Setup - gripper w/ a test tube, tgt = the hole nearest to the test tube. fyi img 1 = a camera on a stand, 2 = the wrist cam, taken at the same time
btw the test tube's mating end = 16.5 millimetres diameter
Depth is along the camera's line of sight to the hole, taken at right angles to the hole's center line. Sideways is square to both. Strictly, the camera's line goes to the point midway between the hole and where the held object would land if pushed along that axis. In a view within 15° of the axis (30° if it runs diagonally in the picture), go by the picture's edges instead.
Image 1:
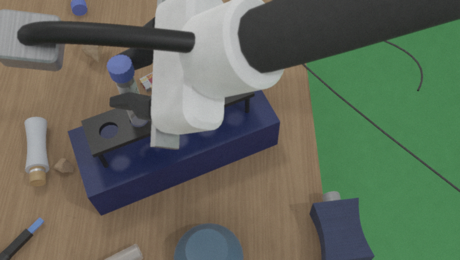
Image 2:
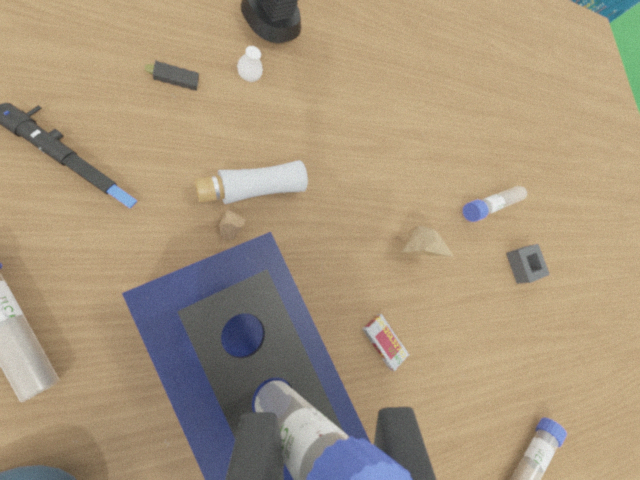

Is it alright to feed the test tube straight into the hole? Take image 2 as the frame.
Yes. It's lined up and straight, so guide it straight in.
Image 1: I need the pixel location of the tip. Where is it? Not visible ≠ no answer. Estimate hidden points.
[139, 118]
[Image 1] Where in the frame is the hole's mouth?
[139, 118]
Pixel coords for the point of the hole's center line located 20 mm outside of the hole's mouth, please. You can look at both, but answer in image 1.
[135, 107]
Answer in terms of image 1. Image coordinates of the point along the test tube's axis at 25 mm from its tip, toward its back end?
[133, 104]
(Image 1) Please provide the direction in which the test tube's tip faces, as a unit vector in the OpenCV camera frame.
[0.03, 0.51, 0.86]
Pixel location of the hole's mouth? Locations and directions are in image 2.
[273, 400]
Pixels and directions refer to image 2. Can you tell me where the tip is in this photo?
[273, 401]
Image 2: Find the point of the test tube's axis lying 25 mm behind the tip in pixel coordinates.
[289, 420]
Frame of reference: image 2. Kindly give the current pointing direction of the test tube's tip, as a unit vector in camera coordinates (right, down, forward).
[-0.37, 0.22, 0.90]
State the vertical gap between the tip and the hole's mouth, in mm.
0.2
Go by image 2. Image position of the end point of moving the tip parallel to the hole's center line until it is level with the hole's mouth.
[273, 400]
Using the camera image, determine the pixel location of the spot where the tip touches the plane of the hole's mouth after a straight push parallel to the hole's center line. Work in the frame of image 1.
[139, 118]
